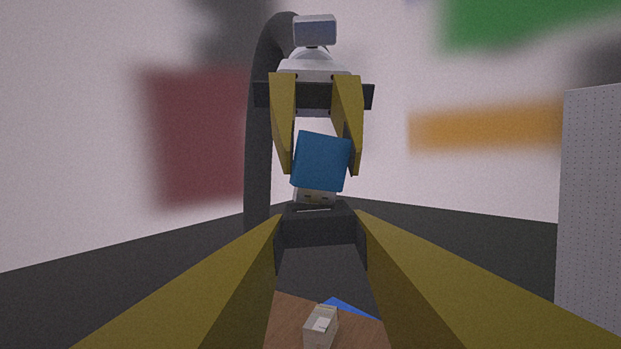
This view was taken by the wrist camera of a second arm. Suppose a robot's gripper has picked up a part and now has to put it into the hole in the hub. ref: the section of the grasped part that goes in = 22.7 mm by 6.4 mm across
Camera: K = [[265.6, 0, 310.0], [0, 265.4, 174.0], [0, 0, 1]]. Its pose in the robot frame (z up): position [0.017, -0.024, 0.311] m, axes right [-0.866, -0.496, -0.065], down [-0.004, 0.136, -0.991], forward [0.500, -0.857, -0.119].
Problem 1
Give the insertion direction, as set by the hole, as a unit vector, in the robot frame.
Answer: [0.00, 0.00, -1.00]
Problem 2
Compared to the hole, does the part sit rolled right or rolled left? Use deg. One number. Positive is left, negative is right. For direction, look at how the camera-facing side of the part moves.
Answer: -16
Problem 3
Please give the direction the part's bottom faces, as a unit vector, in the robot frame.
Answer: [0.21, 0.13, -0.97]
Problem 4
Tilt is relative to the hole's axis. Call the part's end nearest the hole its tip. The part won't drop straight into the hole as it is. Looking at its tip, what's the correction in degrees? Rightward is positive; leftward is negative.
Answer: +14°
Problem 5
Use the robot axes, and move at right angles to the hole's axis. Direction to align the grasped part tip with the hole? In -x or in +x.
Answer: -x
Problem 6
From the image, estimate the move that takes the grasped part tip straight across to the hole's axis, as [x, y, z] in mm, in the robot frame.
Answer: [-1.4, 2.3, 0.0]
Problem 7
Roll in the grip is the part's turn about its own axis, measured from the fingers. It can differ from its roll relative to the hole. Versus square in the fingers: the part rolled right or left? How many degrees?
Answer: right, 16 deg
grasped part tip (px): (313, 202)
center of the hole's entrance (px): (313, 209)
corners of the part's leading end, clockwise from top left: (291, 198), (329, 203), (334, 206), (294, 202)
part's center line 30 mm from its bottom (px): (323, 148)
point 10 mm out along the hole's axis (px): (312, 190)
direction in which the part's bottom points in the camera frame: [-0.18, 0.98, 0.11]
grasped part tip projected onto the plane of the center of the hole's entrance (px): (313, 207)
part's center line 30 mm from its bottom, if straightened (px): (309, 147)
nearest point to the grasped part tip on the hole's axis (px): (313, 203)
